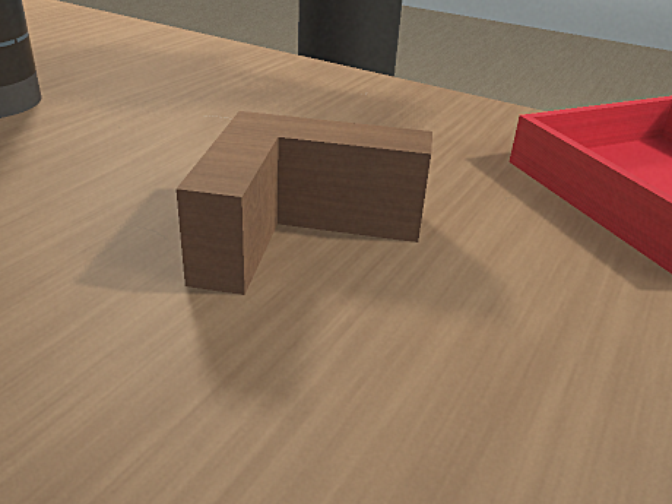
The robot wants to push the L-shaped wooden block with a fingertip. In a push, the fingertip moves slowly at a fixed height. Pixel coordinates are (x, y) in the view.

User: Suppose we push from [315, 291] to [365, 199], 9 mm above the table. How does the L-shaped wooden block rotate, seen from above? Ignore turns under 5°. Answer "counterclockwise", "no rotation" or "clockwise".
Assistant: counterclockwise
